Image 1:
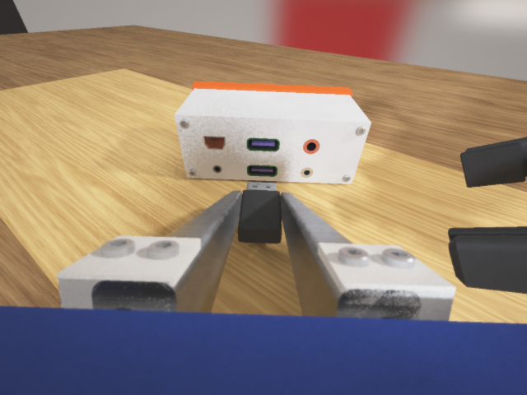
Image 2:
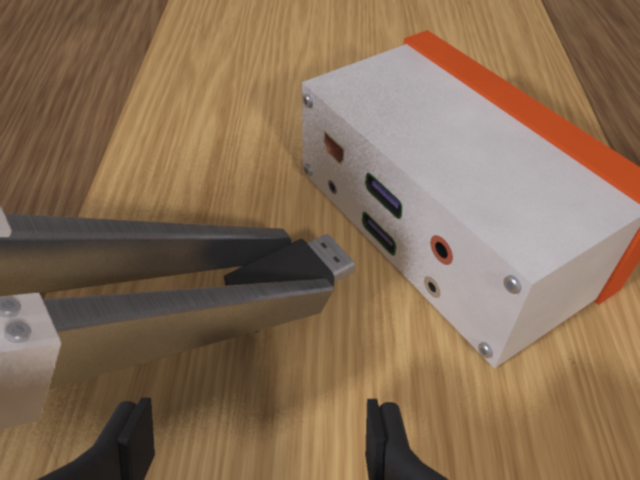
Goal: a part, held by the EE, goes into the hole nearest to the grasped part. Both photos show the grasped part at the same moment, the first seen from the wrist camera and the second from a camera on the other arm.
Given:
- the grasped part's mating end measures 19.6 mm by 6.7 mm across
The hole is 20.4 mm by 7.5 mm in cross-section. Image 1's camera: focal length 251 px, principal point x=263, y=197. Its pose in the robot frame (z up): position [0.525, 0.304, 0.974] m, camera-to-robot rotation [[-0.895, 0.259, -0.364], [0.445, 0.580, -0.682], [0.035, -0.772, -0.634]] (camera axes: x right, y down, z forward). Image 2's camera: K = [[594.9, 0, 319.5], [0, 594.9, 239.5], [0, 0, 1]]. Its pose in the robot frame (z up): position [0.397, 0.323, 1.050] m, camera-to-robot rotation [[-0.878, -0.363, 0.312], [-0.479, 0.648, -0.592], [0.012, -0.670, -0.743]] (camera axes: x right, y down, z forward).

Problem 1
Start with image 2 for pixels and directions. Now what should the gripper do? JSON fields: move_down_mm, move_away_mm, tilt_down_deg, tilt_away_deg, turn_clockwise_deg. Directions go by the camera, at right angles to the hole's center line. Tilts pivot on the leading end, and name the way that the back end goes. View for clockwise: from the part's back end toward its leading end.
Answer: {"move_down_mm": 0.1, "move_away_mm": 0.1, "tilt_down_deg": 0, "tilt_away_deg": 0, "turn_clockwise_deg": 0}
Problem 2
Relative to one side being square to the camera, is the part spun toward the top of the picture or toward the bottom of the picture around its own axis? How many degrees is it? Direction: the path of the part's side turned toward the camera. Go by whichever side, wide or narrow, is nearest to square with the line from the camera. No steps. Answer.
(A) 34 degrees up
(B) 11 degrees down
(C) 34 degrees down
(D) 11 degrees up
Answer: A
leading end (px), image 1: x=261, y=186
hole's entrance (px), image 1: x=262, y=170
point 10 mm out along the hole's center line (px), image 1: x=261, y=178
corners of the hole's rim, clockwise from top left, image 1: x=248, y=166, x=276, y=167, x=275, y=175, x=248, y=174
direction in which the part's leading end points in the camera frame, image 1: [0.02, -0.63, 0.77]
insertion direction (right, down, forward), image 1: [0.02, -0.63, 0.77]
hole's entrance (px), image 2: x=378, y=233
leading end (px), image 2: x=340, y=252
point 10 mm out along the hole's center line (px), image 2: x=358, y=243
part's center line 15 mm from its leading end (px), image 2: x=308, y=268
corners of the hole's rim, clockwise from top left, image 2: x=364, y=212, x=395, y=242, x=393, y=255, x=362, y=224
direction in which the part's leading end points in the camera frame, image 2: [0.83, -0.41, 0.38]
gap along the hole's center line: 19.0 mm
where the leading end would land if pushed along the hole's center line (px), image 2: x=378, y=233
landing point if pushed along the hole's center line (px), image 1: x=262, y=170
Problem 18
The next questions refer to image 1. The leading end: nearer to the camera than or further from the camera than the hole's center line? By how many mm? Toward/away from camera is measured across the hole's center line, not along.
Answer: 0.1 mm nearer
